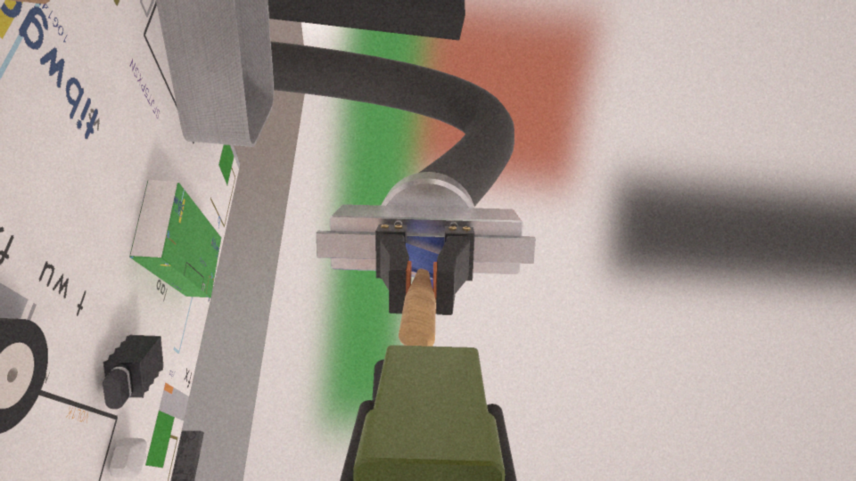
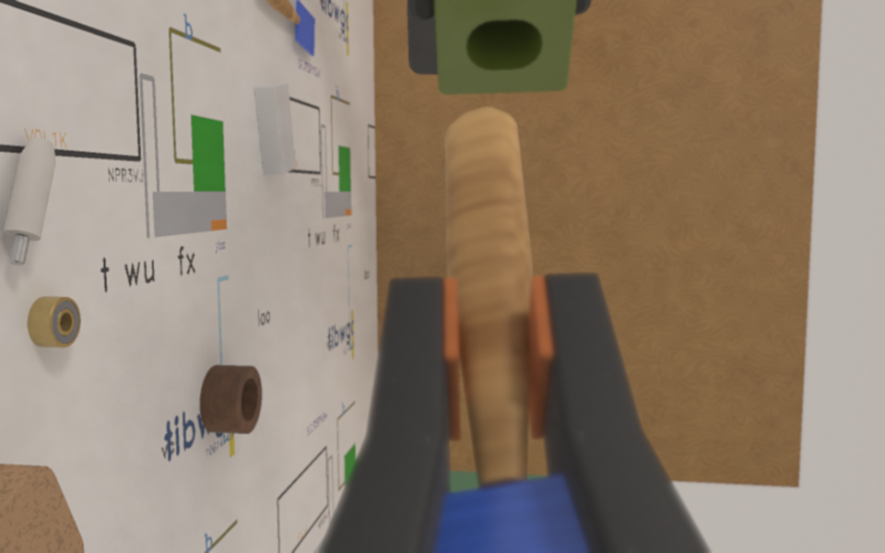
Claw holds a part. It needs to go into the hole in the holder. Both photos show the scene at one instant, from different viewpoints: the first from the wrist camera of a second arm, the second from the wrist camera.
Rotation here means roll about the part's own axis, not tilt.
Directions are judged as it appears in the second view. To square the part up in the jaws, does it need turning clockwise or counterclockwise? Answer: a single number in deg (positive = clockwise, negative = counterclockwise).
+18
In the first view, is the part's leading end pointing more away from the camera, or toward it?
toward
